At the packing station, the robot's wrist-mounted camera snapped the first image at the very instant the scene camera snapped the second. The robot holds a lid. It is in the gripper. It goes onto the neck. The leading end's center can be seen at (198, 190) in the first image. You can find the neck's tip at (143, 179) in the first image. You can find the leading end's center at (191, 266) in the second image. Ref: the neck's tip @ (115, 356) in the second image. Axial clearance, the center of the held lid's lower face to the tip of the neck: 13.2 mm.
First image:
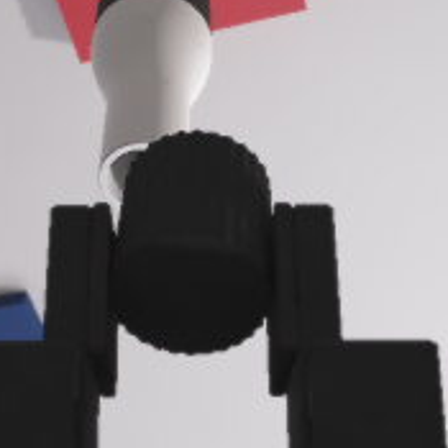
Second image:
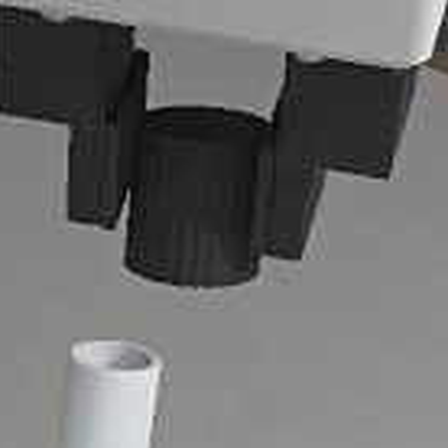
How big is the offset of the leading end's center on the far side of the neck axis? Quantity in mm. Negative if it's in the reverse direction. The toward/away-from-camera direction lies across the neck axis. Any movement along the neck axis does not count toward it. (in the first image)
-8.1

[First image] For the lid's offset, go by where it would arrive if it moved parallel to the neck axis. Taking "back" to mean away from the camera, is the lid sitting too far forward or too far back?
too far forward

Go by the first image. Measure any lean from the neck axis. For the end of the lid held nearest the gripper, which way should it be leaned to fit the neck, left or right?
right

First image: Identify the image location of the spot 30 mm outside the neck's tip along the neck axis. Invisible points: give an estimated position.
(135, 316)

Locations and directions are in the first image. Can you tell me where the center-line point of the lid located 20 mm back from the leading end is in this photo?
(189, 288)

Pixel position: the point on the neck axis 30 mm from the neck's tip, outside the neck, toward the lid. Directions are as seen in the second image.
(143, 161)

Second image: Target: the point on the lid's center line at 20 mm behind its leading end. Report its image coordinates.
(204, 135)

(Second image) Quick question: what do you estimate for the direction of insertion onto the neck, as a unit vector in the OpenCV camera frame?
[-0.09, 0.88, 0.47]

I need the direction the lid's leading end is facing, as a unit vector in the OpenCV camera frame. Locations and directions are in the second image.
[-0.04, 0.89, 0.46]

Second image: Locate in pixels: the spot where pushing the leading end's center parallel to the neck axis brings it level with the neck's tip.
(178, 350)

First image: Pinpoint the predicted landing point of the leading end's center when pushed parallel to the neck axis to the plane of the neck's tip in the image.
(197, 137)
